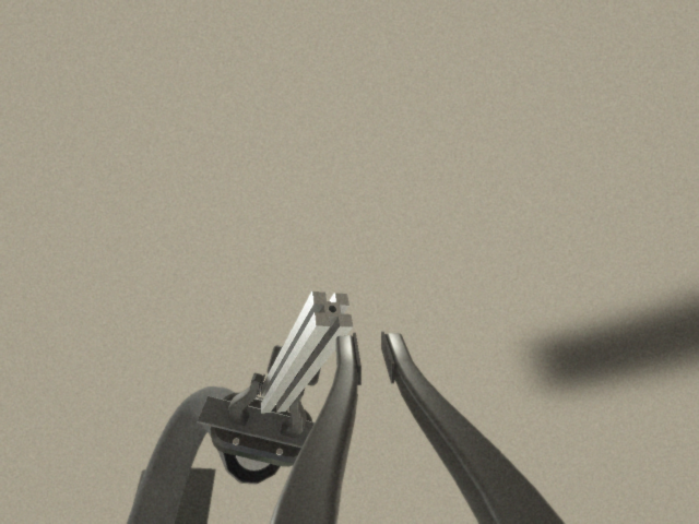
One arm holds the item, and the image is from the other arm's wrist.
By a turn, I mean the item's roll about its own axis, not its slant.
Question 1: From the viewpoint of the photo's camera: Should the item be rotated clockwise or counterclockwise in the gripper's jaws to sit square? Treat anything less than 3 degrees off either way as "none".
clockwise
